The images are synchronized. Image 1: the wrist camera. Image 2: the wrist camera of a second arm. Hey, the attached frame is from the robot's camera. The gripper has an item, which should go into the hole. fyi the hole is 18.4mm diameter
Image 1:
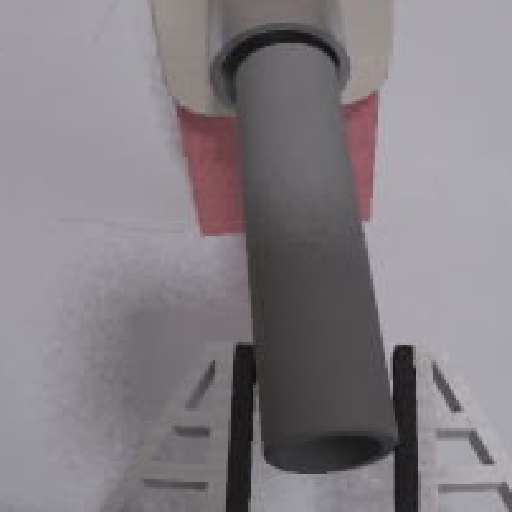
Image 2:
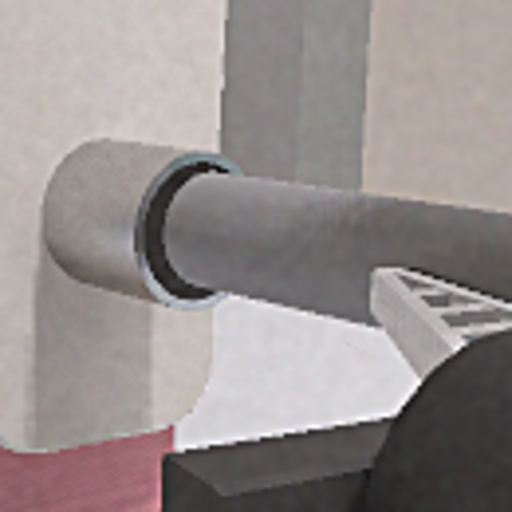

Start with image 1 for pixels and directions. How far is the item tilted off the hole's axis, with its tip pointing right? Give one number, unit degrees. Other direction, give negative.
0
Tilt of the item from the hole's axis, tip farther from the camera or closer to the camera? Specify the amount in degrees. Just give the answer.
0 deg
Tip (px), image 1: [285, 79]
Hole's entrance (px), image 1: [280, 75]
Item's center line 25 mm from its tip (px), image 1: [302, 217]
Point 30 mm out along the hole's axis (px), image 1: [299, 243]
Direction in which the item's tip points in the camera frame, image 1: [-0.11, -0.73, 0.68]
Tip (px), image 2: [209, 229]
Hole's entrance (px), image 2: [198, 231]
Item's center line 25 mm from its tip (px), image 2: [341, 254]
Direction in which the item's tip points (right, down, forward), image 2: [-0.82, -0.10, 0.56]
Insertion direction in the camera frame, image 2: [-0.82, -0.11, 0.56]
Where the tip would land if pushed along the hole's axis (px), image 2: [203, 228]
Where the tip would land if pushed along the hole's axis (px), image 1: [284, 72]
